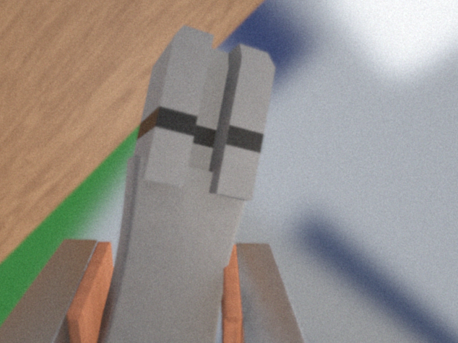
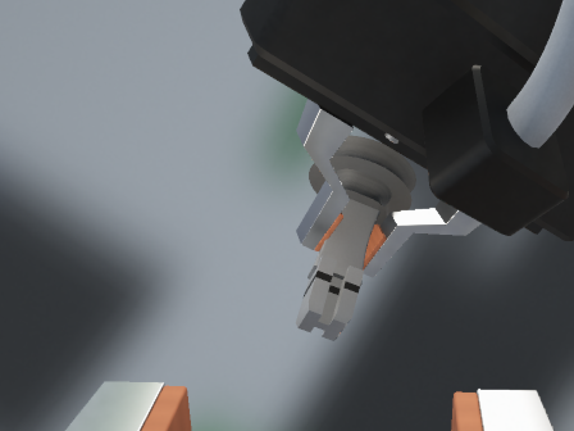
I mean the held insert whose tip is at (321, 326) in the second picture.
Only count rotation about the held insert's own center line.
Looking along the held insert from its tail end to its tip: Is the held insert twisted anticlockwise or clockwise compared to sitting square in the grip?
Clockwise

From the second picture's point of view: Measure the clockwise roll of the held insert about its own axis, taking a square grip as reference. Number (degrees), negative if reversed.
-19

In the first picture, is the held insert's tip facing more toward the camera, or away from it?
Away

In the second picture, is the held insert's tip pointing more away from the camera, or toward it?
Toward
